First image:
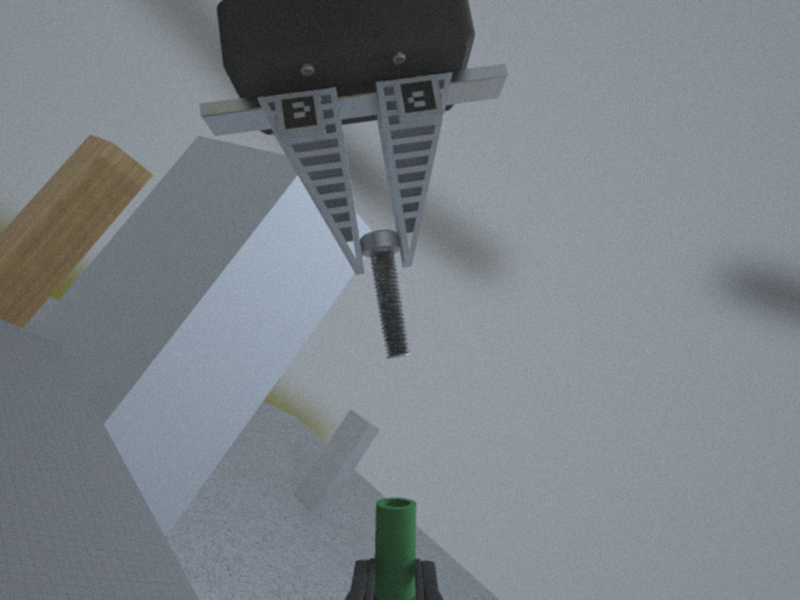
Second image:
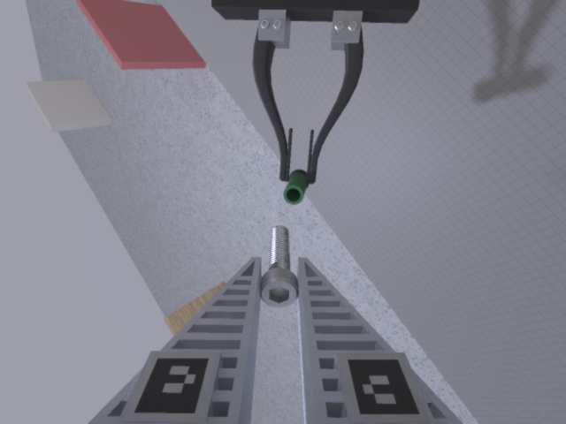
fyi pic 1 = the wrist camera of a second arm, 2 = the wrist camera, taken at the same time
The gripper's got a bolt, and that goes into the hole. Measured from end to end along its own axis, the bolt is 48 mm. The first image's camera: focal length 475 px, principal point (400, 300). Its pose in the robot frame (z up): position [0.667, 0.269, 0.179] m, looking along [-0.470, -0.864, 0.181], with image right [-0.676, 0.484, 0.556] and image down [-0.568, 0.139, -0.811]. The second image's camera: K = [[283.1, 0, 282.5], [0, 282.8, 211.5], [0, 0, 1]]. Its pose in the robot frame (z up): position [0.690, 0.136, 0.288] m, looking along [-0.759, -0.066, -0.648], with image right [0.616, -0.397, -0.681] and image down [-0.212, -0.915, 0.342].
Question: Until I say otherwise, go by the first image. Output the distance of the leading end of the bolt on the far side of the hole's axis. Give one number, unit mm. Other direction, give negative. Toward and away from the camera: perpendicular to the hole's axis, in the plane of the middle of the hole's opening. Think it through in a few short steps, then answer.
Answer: The first image: tip at (398, 357), hole at (396, 502)
The second image: tip at (279, 232), hole at (293, 195)
Let g be the gap along the axis, d the offset away from the first image's camera, and s the offset to the right in the first image
s ≈ -0.1 mm
In the first image it looks 50.7 mm out along the axis: 0.97 g + 0.26 d = 50.7
In the second image it looks 21.5 mm out along the axis: 0.39 g + 0.89 d + 0.26 s = 21.5
Solving: g = 51.9 mm, d = 1.5 mm
Answer: 1.5
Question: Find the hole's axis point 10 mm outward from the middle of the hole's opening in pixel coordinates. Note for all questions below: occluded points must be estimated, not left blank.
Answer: (396, 473)
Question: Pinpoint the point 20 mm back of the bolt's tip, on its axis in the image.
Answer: (390, 305)
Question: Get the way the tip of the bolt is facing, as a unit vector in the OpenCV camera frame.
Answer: [0.16, 0.98, -0.15]
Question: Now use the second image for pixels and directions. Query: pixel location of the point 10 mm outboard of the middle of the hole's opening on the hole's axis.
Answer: (291, 200)
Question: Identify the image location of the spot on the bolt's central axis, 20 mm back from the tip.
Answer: (279, 253)
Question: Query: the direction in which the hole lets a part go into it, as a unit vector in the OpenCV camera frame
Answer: [0.17, -0.42, 0.89]
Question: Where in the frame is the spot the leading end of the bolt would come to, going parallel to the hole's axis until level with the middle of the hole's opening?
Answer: (293, 197)
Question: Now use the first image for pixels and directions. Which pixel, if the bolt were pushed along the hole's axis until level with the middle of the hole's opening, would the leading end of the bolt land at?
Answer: (396, 501)
